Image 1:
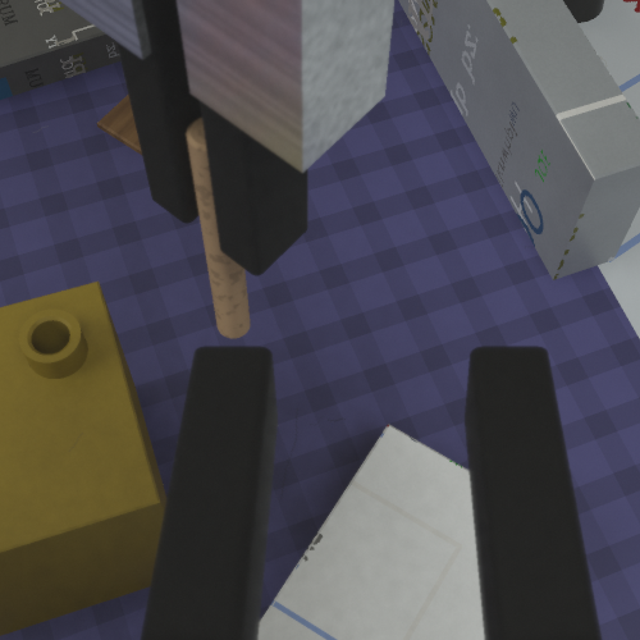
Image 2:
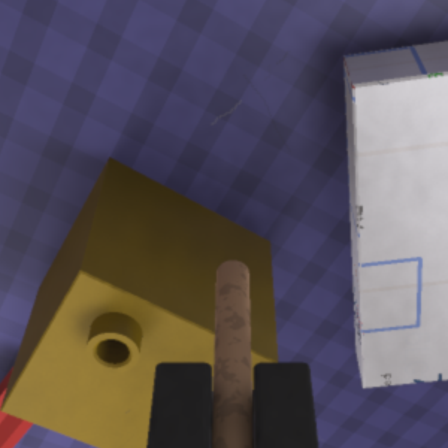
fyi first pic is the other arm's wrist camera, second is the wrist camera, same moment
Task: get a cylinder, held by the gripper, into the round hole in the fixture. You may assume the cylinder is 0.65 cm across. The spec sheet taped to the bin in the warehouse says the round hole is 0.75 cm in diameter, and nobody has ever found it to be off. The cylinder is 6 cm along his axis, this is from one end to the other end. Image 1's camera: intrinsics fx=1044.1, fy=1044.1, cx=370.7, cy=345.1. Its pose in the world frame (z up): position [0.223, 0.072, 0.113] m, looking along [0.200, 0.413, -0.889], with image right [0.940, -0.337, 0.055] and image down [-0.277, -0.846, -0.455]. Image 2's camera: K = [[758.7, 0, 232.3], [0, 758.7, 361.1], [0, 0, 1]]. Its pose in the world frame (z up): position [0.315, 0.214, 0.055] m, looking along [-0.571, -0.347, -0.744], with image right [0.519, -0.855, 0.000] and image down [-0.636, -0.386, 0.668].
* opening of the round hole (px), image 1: [49, 335]
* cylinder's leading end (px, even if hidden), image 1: [233, 325]
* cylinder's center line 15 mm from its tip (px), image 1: [228, 286]
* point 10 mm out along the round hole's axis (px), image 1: [38, 310]
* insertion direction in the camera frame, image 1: [-0.06, 0.46, 0.89]
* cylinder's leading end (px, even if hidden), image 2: [232, 272]
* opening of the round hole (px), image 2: [112, 353]
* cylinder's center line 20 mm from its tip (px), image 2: [232, 336]
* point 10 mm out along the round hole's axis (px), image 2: [107, 384]
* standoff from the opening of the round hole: 3 mm
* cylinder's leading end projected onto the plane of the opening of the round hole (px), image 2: [232, 264]
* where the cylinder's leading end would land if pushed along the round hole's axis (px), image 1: [234, 332]
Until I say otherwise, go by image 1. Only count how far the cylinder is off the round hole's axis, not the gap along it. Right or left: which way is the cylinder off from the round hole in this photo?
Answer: It's off to the right.
